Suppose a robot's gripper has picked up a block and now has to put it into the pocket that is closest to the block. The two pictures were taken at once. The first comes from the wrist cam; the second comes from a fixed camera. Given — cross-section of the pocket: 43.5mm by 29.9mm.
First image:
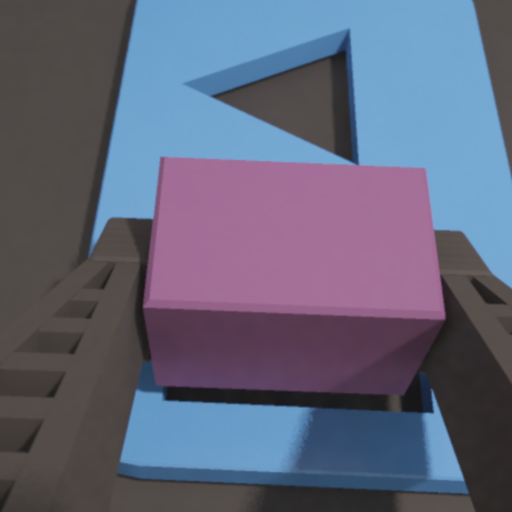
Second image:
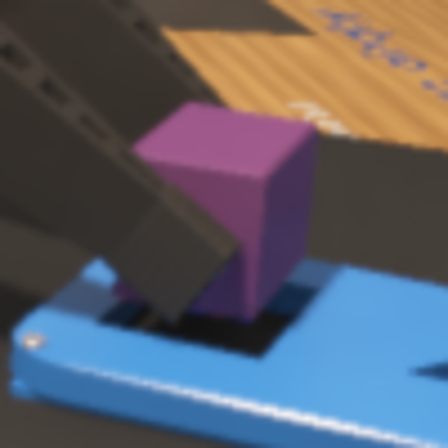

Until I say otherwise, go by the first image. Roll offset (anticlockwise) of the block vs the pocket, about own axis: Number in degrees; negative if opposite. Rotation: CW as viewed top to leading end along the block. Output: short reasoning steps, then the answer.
Across its leading end, its midline runs from (167, 317) to (391, 326)
Matched to the pocket, that would run from (168, 316) to (391, 327)
So it's rolled about 1° anticlockwise
So: 1

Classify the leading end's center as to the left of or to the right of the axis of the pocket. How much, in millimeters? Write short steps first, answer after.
Leading end at (279, 321), pocket at (297, 325)
Gap along the axis ≈ 3.7 mm
Pushed straight in, it lands at (278, 332)
Its miss has a component of 18.0 px to the left
Scale that way ≈ 5.9 px/mm
Offset = 18.0 / 5.9 = 3.1 mm
So: left, 3.1 mm

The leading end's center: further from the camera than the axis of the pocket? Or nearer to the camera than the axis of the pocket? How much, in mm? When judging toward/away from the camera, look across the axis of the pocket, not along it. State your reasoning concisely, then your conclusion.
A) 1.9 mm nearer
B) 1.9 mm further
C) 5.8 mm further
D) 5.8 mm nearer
The first image: leading end at (279, 321), pocket at (297, 325)
The second image: leading end at (211, 279), pocket at (212, 305)
Let g be the gap along the axis, d the offset away from the first image's camera, and s the offset to the right in the first image
s ≈ -3.1 mm
In the first image it looks 0.2 mm out along the axis: 0.51 g + 0.86 d + 0.02 s = 0.2
In the second image it looks 4.7 mm out along the axis: 0.95 g - 0.12 d - 0.3 s = 4.7
Solving: g = 3.7 mm, d = -1.9 mm
So: A

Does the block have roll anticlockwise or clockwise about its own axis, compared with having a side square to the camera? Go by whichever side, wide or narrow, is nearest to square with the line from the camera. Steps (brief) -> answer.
Across its leading end, its midline runs from (167, 317) to (391, 326)
Square to the camera, that would run from (170, 304) to (391, 339)
So it's rolled about 8° anticlockwise
So: anticlockwise

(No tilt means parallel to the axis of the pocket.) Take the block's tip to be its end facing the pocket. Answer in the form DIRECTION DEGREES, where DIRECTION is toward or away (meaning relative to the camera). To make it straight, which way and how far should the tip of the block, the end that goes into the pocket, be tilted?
toward 2

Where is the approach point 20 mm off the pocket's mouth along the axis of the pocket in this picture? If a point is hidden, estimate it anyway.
(309, 258)

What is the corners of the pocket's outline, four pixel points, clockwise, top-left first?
(177, 249), (416, 260), (434, 413), (161, 400)

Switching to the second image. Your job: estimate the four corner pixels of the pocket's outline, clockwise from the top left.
(93, 324), (167, 256), (322, 289), (261, 361)

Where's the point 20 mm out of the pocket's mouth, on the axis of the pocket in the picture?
(226, 198)

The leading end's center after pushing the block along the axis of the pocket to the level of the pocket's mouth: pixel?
(209, 298)

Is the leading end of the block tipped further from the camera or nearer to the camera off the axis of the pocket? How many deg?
0 deg

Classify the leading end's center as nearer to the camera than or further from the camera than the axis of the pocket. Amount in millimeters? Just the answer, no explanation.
further, 3.6 mm

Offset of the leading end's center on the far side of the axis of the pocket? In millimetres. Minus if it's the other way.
3.6
